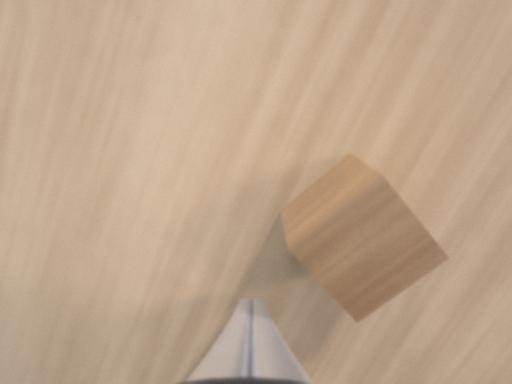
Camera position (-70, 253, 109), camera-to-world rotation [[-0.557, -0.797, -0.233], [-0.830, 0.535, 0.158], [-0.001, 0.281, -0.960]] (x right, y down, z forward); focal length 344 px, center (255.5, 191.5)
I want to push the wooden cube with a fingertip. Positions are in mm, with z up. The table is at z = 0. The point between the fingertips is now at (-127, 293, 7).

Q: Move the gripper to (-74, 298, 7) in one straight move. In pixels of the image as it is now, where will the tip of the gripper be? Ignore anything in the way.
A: (141, 189)

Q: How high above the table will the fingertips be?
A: 7 mm

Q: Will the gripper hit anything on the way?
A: No.
